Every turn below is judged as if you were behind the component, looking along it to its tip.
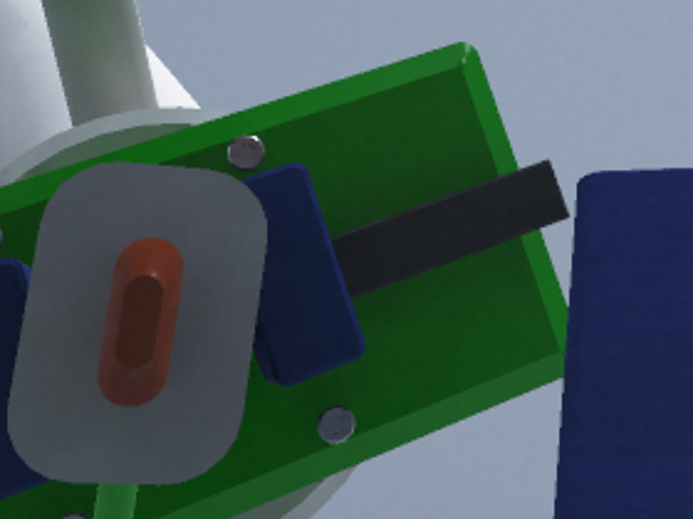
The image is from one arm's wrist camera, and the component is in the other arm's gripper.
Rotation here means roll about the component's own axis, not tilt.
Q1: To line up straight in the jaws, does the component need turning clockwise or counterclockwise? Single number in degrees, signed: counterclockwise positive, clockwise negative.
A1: -25
